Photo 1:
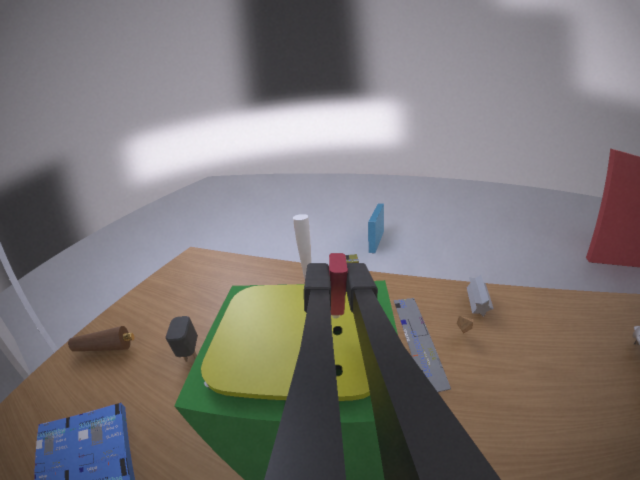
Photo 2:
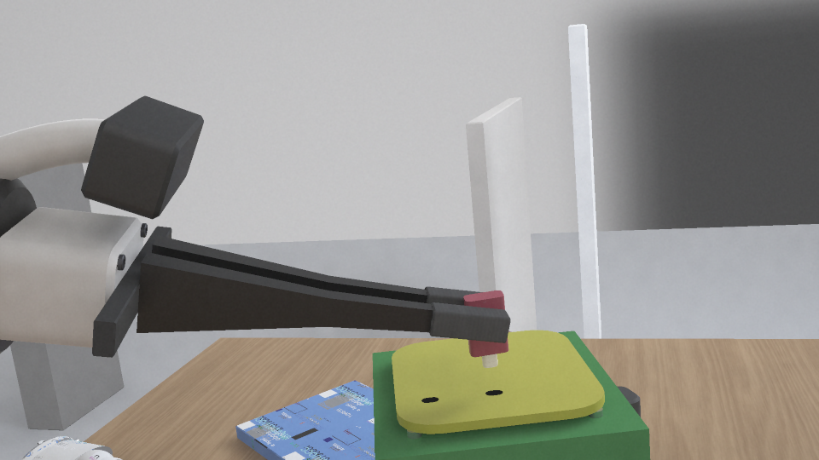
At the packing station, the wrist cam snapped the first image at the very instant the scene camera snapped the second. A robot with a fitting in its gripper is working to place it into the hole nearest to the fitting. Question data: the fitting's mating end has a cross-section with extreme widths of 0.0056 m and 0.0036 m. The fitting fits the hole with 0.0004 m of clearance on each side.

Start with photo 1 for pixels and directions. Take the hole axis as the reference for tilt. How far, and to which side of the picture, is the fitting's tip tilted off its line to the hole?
4.8° to the left

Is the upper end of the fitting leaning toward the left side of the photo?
No

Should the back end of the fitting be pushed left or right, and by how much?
Left, 4.8°

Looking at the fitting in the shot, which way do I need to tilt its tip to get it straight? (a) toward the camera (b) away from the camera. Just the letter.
a
